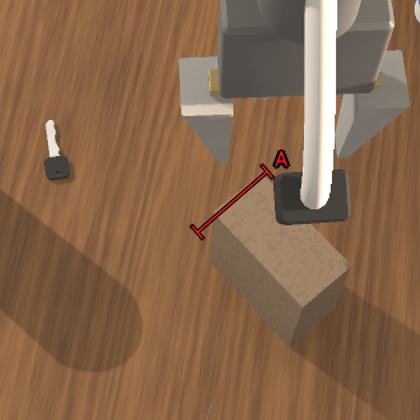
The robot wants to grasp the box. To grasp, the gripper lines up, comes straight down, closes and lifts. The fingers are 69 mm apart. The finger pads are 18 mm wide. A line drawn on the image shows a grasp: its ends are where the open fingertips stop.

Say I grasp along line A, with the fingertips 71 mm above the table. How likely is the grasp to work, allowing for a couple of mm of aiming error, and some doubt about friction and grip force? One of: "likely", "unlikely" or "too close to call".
likely
